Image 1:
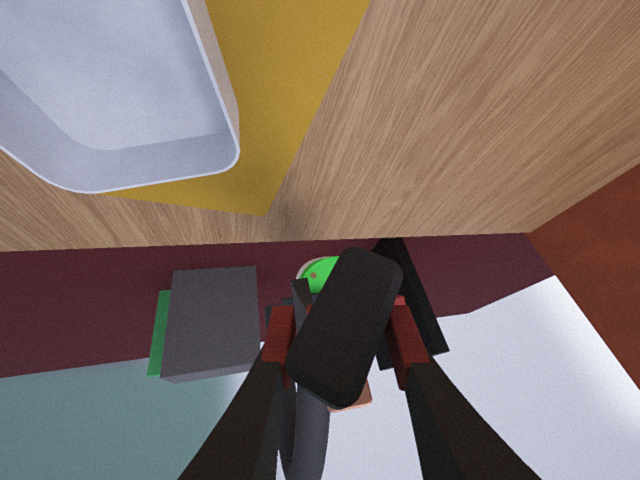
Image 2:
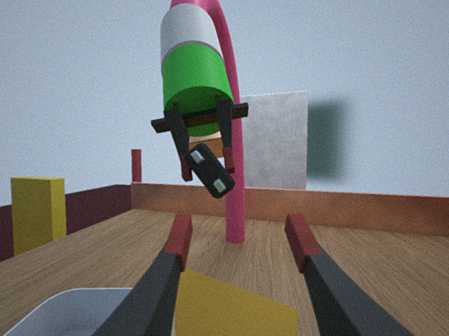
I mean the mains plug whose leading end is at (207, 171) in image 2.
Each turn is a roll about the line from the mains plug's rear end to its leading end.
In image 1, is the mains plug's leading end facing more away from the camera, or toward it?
Away
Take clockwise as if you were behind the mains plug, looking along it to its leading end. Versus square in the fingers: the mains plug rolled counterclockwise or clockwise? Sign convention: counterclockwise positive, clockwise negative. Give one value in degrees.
-27
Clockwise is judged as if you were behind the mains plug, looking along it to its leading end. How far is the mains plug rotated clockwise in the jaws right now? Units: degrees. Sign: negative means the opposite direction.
27
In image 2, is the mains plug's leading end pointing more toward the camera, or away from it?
Toward
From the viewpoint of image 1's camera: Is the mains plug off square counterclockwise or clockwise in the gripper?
Clockwise
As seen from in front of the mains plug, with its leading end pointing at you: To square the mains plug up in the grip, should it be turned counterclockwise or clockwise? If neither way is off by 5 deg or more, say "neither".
Clockwise
